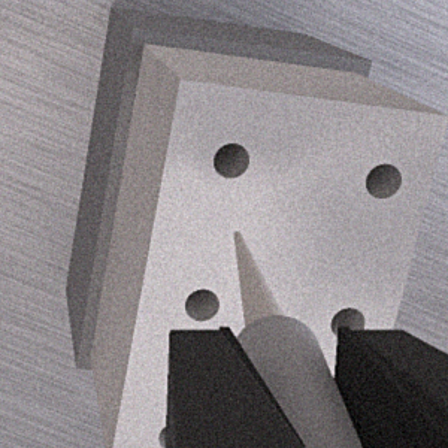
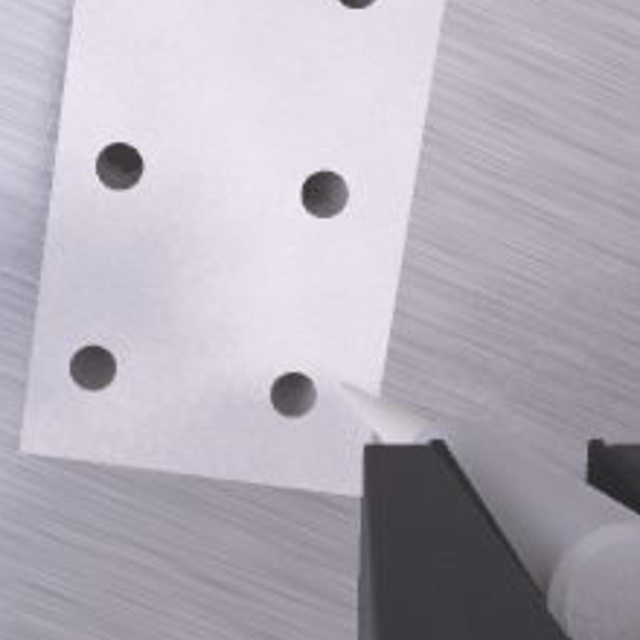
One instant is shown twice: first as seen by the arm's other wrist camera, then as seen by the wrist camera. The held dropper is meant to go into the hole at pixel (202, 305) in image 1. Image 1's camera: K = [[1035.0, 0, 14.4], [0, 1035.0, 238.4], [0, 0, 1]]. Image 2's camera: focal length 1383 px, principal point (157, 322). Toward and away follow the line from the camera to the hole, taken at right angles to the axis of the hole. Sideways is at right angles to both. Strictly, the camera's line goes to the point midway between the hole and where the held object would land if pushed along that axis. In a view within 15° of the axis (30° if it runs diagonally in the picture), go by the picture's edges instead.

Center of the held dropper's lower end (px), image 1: (237, 234)
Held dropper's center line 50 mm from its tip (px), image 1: (274, 351)
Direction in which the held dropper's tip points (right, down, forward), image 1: [0.10, -0.33, 0.94]
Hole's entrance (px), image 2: (324, 194)
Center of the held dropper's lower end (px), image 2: (342, 386)
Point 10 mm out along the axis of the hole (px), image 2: (332, 199)
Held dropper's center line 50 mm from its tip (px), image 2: (453, 470)
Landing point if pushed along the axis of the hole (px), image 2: (319, 349)
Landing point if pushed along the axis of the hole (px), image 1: (210, 195)
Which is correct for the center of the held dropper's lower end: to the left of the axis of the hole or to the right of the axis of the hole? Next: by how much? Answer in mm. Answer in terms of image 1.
Right, 13.0 mm
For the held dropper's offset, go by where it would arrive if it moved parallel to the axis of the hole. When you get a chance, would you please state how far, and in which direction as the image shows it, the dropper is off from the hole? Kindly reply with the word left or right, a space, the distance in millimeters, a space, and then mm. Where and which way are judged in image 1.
right 13.0 mm
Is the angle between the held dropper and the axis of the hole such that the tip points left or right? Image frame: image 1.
Right
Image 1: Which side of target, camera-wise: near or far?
Near.
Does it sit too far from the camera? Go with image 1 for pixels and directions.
No.
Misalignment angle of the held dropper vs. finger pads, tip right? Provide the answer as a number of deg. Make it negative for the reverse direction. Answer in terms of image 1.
6
